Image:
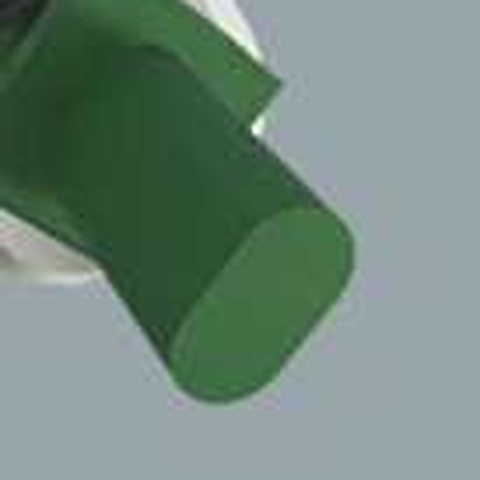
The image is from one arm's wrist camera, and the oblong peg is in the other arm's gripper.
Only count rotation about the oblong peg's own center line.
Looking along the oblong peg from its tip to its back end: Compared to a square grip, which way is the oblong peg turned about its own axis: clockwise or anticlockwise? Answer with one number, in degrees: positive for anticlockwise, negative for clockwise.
19
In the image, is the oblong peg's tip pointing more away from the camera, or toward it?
Toward
